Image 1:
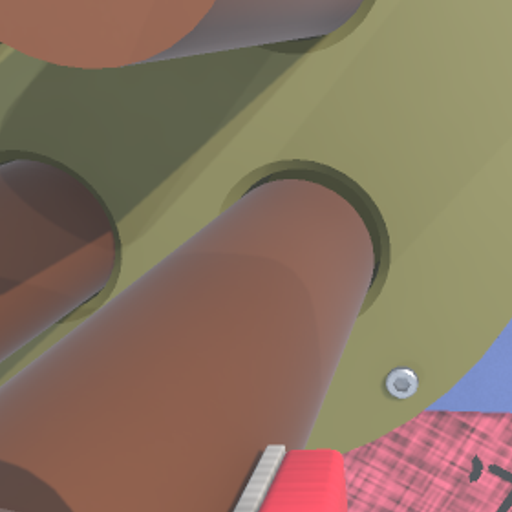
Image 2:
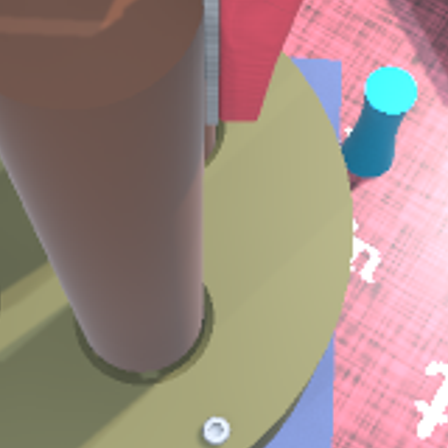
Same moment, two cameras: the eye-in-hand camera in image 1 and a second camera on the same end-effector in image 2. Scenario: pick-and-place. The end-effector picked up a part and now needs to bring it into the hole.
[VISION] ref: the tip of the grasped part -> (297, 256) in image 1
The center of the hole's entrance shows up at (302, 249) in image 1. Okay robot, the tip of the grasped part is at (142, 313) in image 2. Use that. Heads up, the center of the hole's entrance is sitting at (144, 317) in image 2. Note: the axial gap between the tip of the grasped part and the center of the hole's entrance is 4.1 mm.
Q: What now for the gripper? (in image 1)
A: It's lined up and straight, so slide it straight in.
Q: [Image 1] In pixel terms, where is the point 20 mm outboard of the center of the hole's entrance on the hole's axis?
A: (279, 279)
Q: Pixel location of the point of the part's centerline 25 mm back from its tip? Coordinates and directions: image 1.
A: (267, 297)
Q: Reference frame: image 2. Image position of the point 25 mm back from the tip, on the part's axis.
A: (133, 275)
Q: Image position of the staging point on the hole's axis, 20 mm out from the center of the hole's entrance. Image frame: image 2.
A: (137, 289)
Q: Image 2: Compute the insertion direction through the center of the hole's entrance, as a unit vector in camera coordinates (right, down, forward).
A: [-0.03, 0.23, 0.97]
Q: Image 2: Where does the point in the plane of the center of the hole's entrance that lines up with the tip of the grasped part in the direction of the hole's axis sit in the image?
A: (143, 318)
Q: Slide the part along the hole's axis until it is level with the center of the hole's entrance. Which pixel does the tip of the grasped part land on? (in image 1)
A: (302, 251)
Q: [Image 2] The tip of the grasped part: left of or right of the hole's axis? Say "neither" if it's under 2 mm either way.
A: neither
